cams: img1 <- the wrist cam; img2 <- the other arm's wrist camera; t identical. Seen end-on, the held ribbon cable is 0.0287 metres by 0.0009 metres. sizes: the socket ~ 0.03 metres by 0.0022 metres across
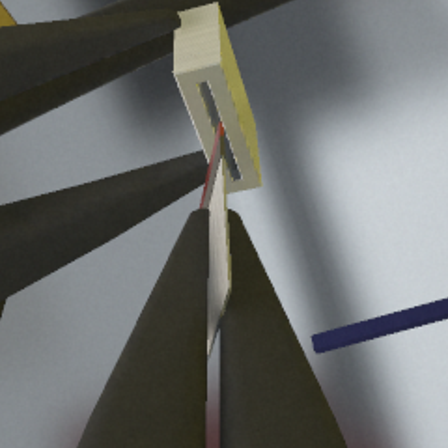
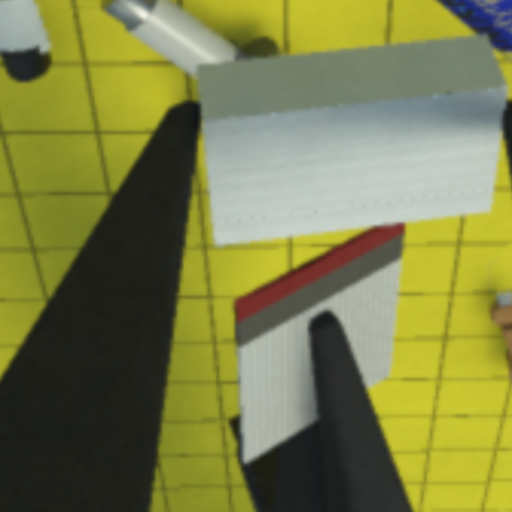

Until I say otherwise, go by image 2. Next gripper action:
Twist the held ribbon cable 25° counterclockwise, as seen from its back end. Move the held ribbon cable 3.4 mm right and 4.6 mm away from the camera. Then push it straight in.
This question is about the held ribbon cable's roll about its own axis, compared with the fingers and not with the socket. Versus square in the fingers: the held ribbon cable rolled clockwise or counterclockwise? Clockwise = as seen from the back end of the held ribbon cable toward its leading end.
Clockwise
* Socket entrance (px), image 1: (221, 135)
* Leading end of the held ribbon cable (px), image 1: (209, 170)
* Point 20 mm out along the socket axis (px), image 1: (224, 199)
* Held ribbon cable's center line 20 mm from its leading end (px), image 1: (212, 240)
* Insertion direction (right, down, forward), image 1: [-0.02, -0.69, 0.73]
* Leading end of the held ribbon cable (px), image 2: (323, 255)
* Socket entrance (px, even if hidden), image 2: (348, 201)
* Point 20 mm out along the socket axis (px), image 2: (346, 289)
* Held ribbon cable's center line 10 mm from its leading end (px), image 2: (322, 299)
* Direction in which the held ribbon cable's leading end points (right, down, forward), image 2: [0.02, -0.76, -0.65]
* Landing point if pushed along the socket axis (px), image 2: (323, 227)
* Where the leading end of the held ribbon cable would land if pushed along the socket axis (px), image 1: (209, 152)
